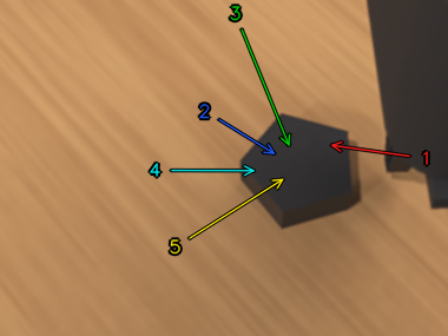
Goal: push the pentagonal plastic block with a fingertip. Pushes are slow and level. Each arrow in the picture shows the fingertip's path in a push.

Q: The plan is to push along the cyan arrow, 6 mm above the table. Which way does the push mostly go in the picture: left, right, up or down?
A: right

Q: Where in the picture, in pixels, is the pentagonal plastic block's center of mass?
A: [299, 170]

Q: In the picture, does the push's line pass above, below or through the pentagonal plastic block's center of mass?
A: Through it

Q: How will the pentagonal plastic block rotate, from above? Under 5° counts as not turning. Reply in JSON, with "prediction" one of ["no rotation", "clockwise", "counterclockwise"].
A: {"prediction": "no rotation"}
